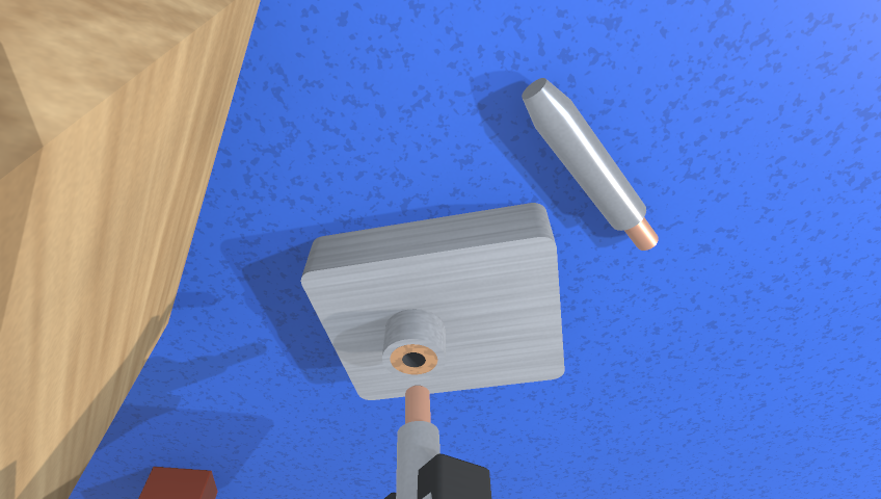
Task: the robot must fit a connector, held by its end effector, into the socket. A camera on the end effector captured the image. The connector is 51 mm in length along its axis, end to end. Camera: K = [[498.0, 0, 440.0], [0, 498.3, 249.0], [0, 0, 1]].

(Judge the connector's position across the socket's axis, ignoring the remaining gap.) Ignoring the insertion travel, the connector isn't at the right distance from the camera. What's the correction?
Move it farther from the camera.
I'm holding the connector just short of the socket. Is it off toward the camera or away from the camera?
It's off toward the camera.
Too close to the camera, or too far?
Too close.
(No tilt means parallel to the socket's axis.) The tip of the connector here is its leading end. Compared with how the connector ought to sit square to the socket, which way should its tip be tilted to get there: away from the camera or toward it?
Toward it
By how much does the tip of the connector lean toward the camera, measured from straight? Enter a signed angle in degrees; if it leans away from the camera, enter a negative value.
-3°
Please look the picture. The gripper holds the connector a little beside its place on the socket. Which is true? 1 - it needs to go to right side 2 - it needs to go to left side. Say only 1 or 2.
2
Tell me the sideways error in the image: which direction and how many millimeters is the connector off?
Right, 1 mm
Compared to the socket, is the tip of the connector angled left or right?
Left.
